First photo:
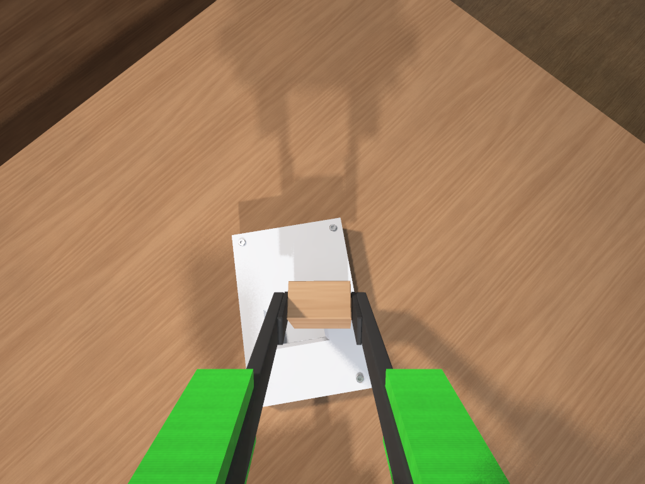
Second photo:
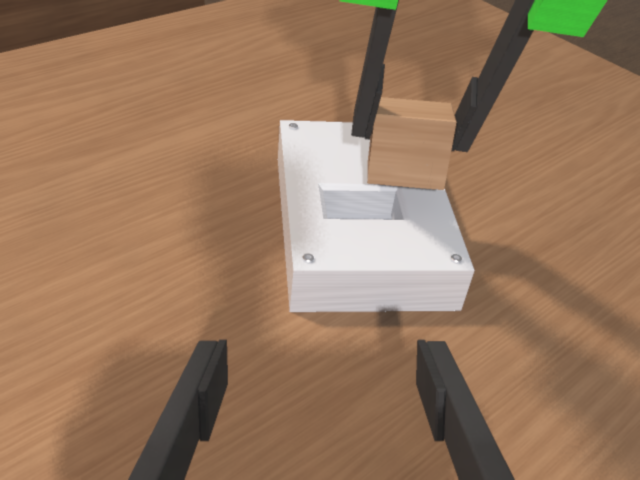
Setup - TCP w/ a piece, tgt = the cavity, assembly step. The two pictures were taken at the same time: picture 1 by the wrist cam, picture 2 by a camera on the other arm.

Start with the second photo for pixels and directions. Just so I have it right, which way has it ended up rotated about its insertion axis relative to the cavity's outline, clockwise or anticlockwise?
Clockwise

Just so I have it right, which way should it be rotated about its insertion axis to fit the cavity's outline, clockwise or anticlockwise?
Anticlockwise

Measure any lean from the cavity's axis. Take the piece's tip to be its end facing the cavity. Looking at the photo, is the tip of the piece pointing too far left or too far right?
It's pointing too far right.

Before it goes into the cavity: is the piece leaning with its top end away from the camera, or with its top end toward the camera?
away

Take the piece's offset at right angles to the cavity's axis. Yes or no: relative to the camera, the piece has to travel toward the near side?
Yes

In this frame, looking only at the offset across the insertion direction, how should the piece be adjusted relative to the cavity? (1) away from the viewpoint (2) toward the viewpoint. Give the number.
2
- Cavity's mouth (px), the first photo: (296, 324)
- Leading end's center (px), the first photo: (322, 311)
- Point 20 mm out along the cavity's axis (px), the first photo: (292, 323)
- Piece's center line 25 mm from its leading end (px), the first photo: (319, 300)
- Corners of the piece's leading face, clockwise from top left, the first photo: (295, 295), (349, 295), (350, 328), (294, 328)
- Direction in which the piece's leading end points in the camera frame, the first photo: [0.05, 0.39, 0.92]
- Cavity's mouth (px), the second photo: (363, 201)
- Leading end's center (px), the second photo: (404, 176)
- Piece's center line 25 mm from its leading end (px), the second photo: (413, 116)
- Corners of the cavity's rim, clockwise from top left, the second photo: (323, 186), (396, 187), (404, 216), (328, 215)
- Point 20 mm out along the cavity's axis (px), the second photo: (370, 159)
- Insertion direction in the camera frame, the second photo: [-0.10, 0.74, 0.67]
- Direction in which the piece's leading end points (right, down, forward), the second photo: [-0.07, 0.84, 0.54]
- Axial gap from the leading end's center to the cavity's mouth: 0.0093 m
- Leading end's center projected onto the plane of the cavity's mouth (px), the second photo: (400, 195)
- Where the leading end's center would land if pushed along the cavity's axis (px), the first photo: (322, 312)

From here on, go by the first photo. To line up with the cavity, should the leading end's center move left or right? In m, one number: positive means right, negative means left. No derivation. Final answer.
-0.0147
